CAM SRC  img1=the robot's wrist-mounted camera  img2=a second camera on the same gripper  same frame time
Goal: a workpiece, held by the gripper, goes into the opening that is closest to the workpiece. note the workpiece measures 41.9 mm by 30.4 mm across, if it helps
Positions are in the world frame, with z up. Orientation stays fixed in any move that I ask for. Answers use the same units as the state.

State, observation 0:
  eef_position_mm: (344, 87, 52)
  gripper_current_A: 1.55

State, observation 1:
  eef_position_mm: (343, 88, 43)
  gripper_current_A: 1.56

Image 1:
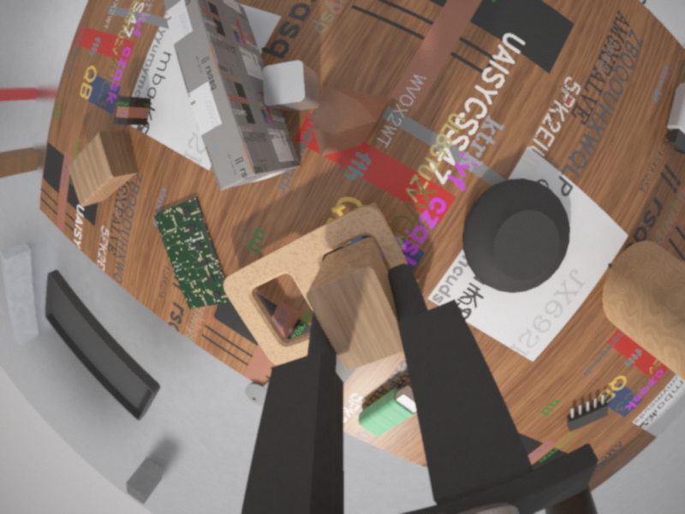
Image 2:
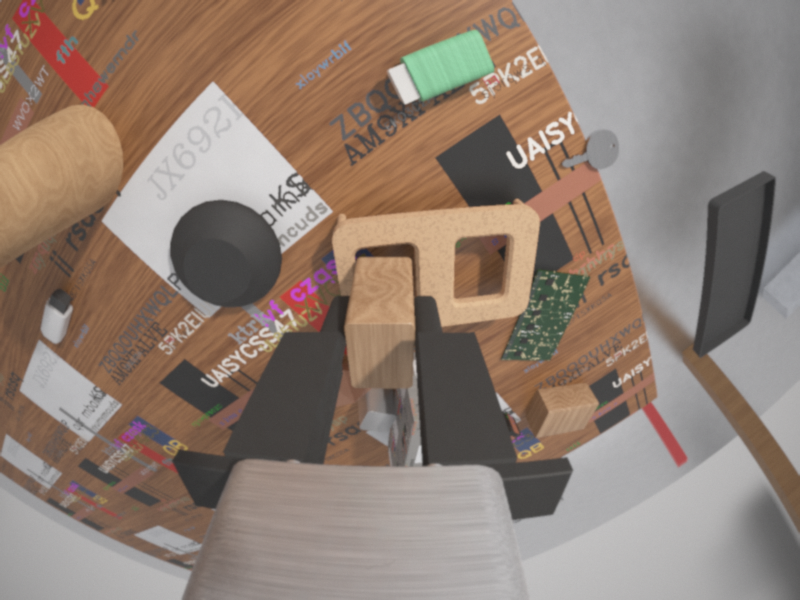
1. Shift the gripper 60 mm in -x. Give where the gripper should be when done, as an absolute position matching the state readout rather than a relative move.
(283, 88, 43)

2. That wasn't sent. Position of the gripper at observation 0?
(344, 87, 52)
